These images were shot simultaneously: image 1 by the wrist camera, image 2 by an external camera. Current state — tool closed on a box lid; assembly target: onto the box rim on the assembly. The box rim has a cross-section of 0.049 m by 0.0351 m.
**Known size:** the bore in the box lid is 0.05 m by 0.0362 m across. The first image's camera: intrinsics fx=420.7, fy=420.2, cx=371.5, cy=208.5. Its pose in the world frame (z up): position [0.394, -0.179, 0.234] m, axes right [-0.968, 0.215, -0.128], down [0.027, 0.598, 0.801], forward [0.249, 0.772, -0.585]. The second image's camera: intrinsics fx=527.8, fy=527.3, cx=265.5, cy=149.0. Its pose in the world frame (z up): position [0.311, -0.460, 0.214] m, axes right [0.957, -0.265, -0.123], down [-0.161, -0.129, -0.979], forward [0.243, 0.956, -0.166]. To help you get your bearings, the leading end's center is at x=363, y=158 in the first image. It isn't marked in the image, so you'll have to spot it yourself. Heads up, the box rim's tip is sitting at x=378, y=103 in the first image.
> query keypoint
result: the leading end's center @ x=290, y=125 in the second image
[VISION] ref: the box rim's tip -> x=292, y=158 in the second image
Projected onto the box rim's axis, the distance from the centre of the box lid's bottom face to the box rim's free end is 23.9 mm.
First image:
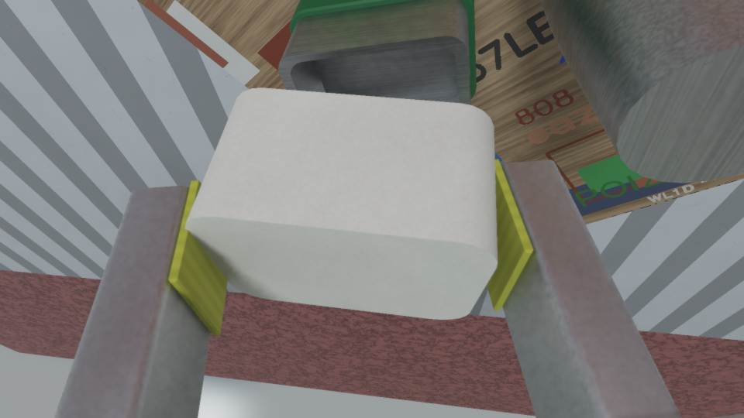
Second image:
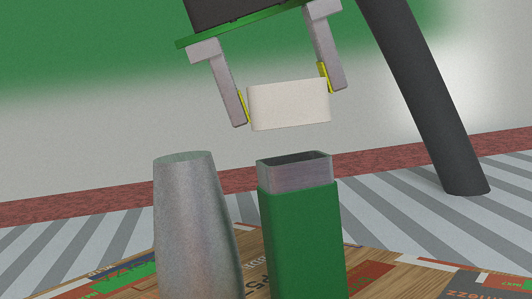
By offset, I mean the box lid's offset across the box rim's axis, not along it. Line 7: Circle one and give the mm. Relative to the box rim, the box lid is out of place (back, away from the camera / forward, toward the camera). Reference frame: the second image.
Forward, toward the camera, 3.2 mm
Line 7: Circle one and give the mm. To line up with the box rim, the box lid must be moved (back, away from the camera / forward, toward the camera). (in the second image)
Back, away from the camera, 3.2 mm
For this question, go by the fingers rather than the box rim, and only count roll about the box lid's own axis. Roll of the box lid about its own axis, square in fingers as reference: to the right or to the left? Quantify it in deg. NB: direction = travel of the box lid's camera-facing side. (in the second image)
right, 1°
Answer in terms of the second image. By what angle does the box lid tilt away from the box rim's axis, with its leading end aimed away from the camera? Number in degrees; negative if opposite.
-5
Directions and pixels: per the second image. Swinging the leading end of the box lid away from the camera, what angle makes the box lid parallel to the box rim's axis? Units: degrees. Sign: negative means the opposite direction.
+5
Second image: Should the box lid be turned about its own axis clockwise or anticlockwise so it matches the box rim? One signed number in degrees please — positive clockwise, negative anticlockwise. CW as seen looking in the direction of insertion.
-12
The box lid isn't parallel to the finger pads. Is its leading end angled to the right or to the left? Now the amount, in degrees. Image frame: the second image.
left, 12°
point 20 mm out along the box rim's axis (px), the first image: x=368, y=156
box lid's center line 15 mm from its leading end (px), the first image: x=354, y=213
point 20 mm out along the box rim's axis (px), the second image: x=289, y=130
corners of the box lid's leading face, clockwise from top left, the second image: x=251, y=129, x=324, y=120, x=333, y=121, x=252, y=131
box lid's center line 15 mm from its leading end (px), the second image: x=287, y=104
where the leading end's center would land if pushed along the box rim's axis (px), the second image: x=294, y=159
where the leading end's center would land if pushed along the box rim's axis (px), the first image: x=376, y=93
